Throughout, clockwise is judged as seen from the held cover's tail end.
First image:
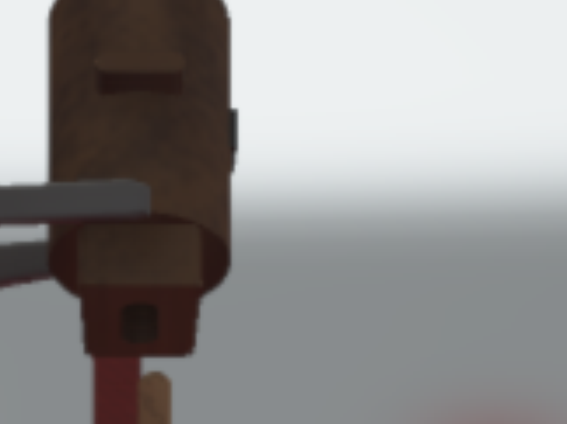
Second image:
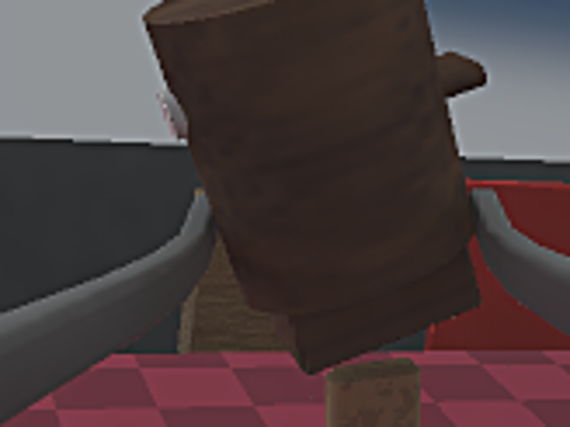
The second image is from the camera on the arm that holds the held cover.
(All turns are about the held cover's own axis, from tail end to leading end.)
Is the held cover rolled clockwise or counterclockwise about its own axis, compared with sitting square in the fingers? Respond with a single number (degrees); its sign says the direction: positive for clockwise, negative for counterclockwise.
-18

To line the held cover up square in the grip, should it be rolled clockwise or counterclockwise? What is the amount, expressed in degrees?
18° clockwise
